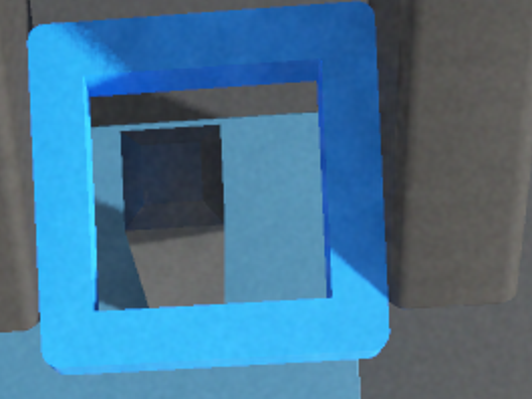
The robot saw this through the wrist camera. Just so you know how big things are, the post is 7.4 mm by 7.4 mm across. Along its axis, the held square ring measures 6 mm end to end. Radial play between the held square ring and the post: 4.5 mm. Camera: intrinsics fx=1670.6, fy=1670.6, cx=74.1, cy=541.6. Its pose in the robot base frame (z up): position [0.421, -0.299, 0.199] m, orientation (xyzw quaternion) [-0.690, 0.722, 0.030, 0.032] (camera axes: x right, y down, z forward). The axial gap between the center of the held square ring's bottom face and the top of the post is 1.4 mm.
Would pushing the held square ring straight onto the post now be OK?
Yes. It's lined up and straight, so slide it straight on.

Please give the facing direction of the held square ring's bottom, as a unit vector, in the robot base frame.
[0.00, 0.00, -1.00]

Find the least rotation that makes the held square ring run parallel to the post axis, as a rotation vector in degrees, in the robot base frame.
[0, 0, 0]

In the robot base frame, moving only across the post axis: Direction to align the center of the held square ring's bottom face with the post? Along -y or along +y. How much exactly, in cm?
+y, 0.25 cm
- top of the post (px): [171, 173]
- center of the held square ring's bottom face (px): [207, 202]
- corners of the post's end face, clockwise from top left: [141, 145], [200, 141], [202, 200], [143, 204]
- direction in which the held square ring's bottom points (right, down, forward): [0.09, 0.00, 1.00]
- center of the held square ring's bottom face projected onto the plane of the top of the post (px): [207, 206]
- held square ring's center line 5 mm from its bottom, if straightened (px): [206, 187]
